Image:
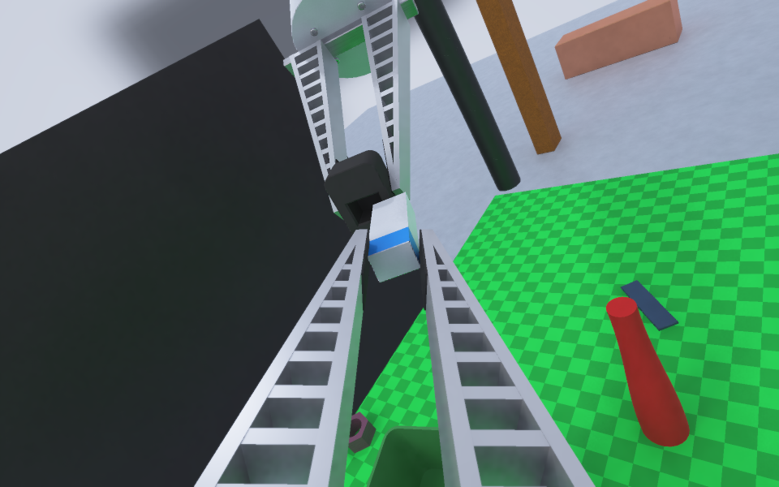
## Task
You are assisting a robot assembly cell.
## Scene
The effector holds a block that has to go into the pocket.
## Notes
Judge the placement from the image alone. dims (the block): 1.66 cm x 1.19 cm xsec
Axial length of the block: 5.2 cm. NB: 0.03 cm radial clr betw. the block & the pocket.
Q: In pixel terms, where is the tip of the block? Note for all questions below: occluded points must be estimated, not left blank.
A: (394, 209)

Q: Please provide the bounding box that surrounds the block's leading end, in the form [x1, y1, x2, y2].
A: [373, 191, 415, 225]

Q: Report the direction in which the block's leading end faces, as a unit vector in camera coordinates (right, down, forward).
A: [0.01, -0.46, 0.89]

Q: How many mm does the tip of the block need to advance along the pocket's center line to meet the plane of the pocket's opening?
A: 5.5 mm

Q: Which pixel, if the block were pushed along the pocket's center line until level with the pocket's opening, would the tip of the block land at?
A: (395, 203)

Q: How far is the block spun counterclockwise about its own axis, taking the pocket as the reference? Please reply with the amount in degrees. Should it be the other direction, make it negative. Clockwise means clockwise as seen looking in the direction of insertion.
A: -1.6

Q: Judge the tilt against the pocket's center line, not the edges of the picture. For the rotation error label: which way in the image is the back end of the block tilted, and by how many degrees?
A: Right, 3.6°

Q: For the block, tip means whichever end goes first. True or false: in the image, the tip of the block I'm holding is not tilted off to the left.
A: False

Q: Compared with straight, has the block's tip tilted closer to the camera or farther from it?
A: Farther from the camera.

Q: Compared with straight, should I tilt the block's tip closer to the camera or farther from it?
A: Closer to the camera.

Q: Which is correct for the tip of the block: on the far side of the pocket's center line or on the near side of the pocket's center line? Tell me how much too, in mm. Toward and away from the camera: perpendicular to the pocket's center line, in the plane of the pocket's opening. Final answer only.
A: 7.4 mm to the near side

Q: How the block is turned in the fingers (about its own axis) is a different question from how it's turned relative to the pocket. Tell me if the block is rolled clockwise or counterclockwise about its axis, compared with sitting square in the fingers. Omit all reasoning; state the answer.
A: counterclockwise
